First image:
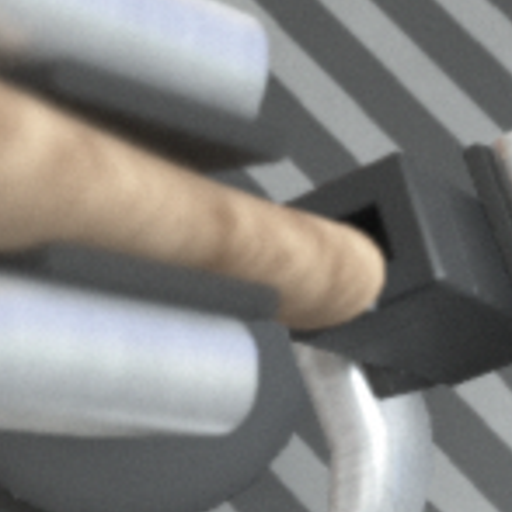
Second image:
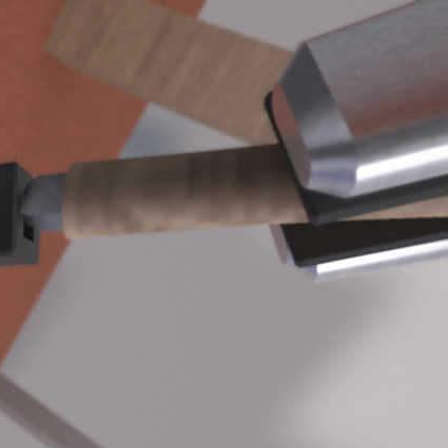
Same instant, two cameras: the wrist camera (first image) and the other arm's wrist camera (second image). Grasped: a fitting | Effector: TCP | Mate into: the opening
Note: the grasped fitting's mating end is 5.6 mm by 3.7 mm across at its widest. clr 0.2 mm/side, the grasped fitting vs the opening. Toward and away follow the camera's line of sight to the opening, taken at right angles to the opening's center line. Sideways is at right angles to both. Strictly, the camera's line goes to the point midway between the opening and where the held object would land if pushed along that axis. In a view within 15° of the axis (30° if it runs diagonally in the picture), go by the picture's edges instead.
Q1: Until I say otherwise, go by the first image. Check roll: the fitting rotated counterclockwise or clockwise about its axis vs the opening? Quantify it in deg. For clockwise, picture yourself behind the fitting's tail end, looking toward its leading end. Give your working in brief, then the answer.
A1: Across its leading end, its midline runs from (342, 304) to (343, 265)
Matched to the opening, that would run from (348, 303) to (336, 267)
So it's rolled about 20° clockwise
Final answer: 20° clockwise
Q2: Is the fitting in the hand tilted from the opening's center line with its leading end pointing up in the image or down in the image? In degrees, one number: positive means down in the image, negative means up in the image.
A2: -1
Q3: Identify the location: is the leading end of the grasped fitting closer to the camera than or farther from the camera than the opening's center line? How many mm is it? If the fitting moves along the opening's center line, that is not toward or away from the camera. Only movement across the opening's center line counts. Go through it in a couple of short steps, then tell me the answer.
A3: The first image: leading end at (342, 285), opening at (344, 247)
The second image: leading end at (26, 204), opening at (29, 215)
Let g be the gap along the axis, d the offset away from the first image's camera, and s the offset downward in the first image
s ≈ 2.4 mm
In the first image it looks -1.0 mm out along the axis: 0.43 g + 0.9 d - 0.02 s = -1.0
In the second image it looks -0.2 mm out along the axis: 0.95 g + 0.27 d - 0.17 s = -0.2
Solving: g = 0.6 mm, d = -1.3 mm
Final answer: 1.3 mm closer
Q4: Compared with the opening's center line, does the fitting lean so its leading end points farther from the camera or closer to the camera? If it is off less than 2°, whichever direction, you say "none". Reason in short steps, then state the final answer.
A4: If it were straight, the fitting would be seen about 25° from end-on
It's seen about 21° from end-on
Its tail end leans 25 - 21 = 4° closer to the camera, so its leading end points farther from the camera
Final answer: farther
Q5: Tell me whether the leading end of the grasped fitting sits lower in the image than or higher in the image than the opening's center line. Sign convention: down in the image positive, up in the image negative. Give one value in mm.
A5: +2.4
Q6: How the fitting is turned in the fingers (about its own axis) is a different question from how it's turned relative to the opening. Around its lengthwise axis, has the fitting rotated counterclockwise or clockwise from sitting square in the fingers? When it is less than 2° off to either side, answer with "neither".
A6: neither
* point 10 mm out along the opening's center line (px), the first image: (280, 219)
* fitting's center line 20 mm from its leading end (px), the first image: (220, 245)
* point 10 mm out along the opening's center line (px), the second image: (110, 207)
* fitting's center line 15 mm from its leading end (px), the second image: (158, 193)
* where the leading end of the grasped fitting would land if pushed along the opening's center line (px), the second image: (22, 205)
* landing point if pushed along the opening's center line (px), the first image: (345, 286)
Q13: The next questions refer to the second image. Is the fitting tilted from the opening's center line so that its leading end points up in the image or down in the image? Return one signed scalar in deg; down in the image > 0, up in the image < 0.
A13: -1
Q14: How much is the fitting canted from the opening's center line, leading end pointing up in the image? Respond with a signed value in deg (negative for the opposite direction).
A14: +1
